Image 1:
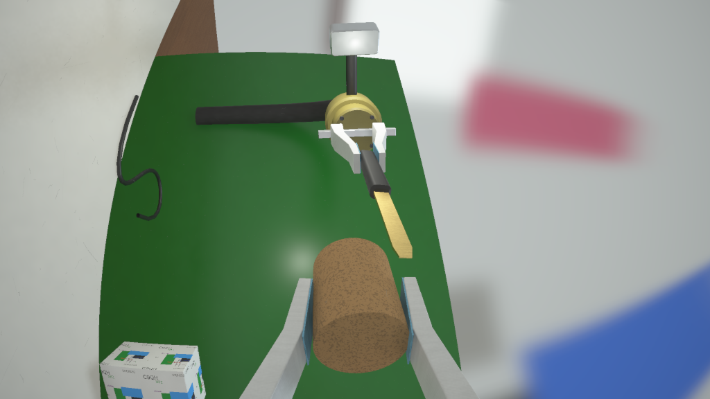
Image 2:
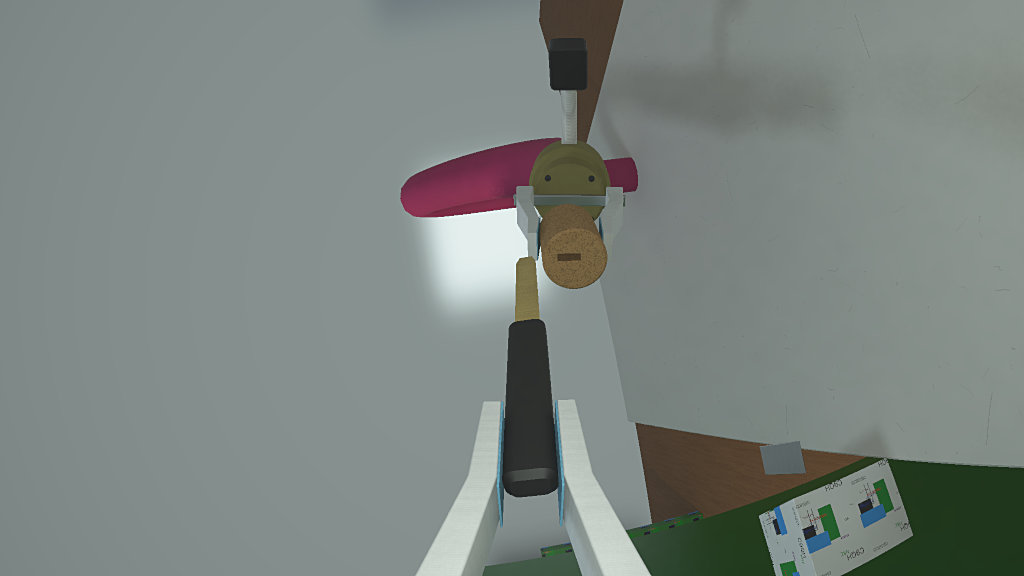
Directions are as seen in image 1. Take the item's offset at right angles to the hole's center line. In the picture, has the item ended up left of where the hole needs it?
No
